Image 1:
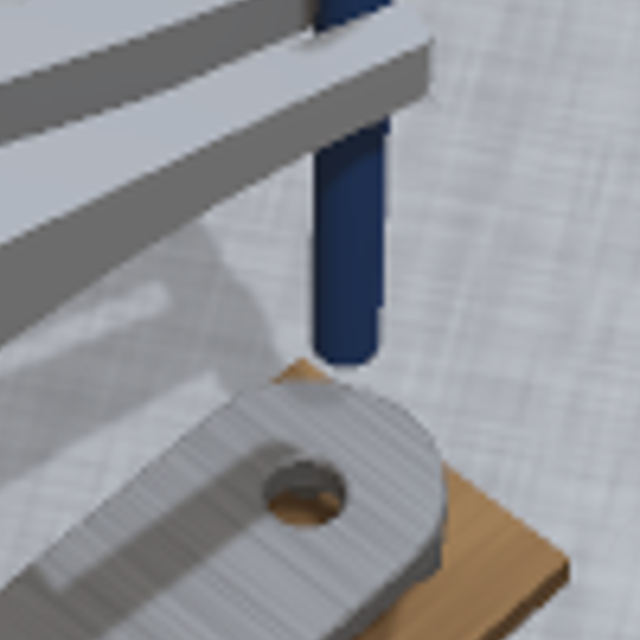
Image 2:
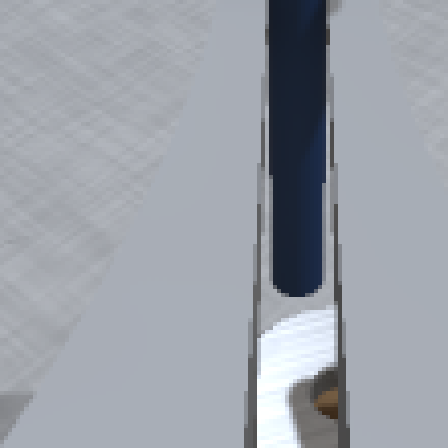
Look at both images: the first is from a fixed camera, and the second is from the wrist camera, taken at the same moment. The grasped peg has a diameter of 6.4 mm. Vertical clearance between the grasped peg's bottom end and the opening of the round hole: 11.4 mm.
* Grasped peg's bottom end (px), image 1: (345, 340)
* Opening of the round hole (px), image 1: (304, 491)
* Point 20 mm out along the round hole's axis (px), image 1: (306, 349)
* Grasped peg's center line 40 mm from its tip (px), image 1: (354, 20)
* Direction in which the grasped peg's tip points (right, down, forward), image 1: [0.00, 0.45, 0.90]
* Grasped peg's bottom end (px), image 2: (297, 277)
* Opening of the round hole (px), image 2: (342, 391)
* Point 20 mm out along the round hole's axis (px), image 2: (345, 269)
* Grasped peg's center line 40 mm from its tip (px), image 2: (297, 4)
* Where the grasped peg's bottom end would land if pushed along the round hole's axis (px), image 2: (297, 344)
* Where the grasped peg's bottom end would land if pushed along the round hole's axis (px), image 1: (343, 420)

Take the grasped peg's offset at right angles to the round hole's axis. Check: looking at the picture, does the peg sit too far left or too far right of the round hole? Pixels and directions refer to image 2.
Too far left

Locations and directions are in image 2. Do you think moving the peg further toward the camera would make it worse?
No

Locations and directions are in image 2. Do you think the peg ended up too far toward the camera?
No

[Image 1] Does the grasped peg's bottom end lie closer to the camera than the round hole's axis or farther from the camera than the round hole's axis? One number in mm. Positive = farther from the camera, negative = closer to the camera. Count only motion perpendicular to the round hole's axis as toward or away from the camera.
8.3

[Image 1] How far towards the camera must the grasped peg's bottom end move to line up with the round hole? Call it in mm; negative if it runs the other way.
8.3
